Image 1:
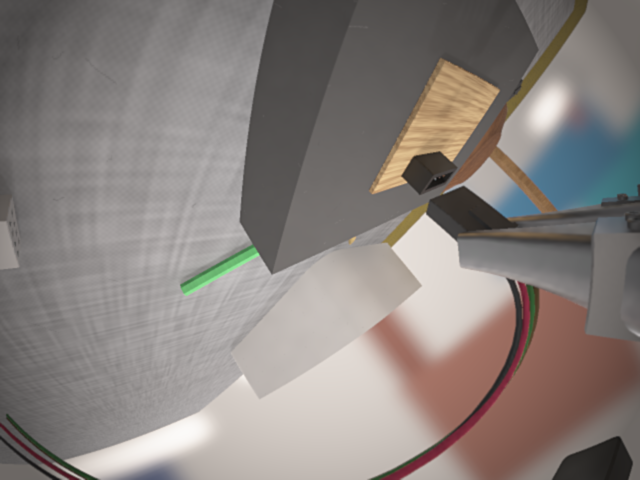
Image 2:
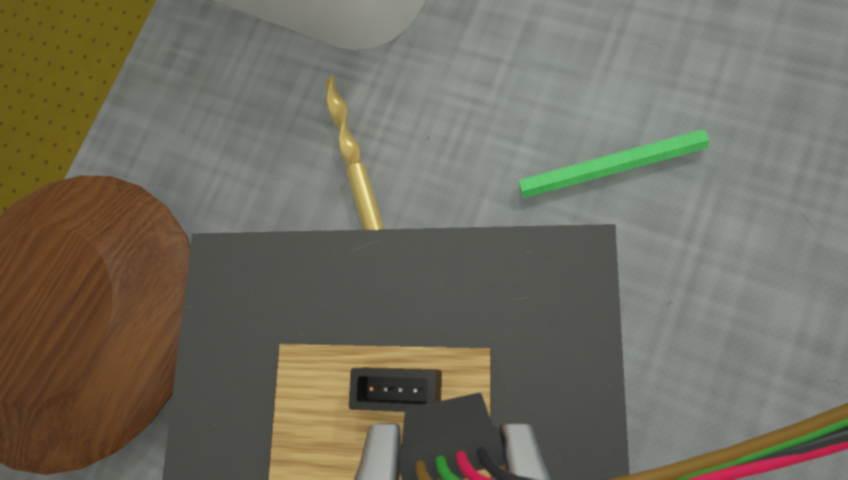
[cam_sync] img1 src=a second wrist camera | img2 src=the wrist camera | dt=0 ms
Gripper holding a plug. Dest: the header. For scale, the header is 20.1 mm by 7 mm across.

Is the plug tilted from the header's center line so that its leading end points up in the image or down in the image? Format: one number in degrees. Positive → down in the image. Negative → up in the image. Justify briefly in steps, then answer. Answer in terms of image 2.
Leading end at [445, 412]
20 mm back along its center line: [449, 446]
If it were straight, that would be at [431, 422]
The difference has a component of 24.9 px down in the image
At about 4.96 px/mm, that's 24.9 / 4.96 = 5.0 mm
Its rear end leans asin(5.0 / 20) = 14° that way, so its leading end points up in the image
Final answer: -14

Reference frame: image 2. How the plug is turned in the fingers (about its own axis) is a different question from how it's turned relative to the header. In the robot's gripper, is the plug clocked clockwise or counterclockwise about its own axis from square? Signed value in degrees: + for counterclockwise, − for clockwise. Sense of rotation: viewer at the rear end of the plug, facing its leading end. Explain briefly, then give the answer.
Across its leading end, its midline runs from [407, 421] to [484, 404]
Square in the fingers, that would run from [406, 412] to [485, 412]
So it's rolled about 12° counterclockwise
Final answer: 12

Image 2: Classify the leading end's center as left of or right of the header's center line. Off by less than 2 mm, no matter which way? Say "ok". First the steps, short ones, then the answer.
Leading end at [445, 412], header at [391, 390]
Gap along the axis ≈ 10.1 mm
Pushed straight in, it lands at [451, 408]
Its miss has a component of 59.7 px right
Scale that way ≈ 3.6 px/mm
Offset = 59.7 / 3.6 = 16.6 mm
Final answer: Right

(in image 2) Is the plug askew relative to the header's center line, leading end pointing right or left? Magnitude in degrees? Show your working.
Leading end at [445, 412]
20 mm back along its center line: [449, 446]
If it were straight, that would be at [431, 422]
The difference has a component of 16.9 px right
At about 4.64 px/mm, that's 16.9 / 4.64 = 3.6 mm
Its rear end leans asin(3.6 / 20) = 10° that way, so its leading end points left
Final answer: 10 degrees left

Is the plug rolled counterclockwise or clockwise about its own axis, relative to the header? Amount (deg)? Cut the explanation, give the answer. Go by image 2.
12 degrees counterclockwise

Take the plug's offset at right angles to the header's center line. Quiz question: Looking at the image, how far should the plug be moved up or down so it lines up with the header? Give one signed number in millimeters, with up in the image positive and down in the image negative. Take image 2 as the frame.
+4.7 mm

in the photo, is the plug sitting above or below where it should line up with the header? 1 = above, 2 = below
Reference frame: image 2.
2

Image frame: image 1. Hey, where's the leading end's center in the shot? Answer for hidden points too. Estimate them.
[445, 198]

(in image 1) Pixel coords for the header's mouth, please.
[440, 180]

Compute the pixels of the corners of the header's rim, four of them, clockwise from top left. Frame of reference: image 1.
[433, 178], [453, 171], [445, 182], [424, 190]

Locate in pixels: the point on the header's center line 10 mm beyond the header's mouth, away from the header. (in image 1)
[456, 197]

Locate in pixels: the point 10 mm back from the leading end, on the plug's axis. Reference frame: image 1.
[466, 215]

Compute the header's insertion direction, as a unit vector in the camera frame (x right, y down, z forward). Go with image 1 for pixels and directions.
[-0.57, -0.74, 0.36]

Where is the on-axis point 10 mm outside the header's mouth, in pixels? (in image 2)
[382, 392]

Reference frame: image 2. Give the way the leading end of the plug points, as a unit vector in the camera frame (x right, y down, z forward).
[0.00, -0.03, 1.00]

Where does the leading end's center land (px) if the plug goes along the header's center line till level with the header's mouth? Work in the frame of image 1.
[426, 179]

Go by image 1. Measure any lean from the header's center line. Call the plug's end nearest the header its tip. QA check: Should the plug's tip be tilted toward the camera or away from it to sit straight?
The tip should be tilted 16° toward the camera.

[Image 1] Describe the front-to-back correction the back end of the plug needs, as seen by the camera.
Leaning away from the camera
